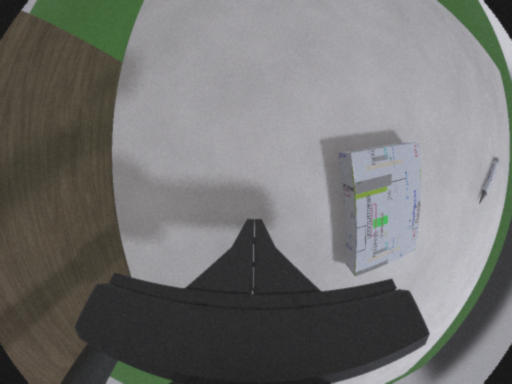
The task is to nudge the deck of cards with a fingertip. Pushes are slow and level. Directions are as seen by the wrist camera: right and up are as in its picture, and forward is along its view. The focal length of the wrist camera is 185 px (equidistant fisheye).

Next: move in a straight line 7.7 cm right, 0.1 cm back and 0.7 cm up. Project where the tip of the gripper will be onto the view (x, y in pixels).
(370, 210)

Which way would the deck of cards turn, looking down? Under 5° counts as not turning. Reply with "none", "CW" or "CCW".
none

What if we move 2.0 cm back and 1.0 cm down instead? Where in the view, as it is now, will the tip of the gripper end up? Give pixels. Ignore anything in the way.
(254, 250)
